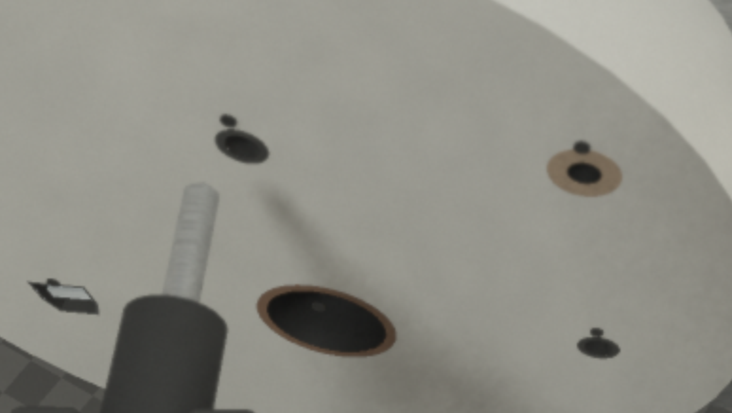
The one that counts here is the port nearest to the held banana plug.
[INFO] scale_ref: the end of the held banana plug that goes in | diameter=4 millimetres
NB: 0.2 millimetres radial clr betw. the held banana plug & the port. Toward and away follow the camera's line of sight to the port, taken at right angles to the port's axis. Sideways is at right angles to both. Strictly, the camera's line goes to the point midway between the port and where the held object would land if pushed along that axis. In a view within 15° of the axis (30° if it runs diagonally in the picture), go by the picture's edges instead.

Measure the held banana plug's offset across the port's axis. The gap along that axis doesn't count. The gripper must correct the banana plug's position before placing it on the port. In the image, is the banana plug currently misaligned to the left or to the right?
To the left
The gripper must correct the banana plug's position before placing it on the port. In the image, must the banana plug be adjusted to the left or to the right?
To the right
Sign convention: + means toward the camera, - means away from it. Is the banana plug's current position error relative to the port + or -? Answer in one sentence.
The error is +.
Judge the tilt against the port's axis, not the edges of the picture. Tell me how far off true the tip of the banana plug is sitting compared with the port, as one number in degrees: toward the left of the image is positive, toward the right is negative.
5°
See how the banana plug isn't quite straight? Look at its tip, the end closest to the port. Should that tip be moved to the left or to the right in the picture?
Right
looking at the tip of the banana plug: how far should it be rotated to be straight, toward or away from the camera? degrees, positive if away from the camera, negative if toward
-5°
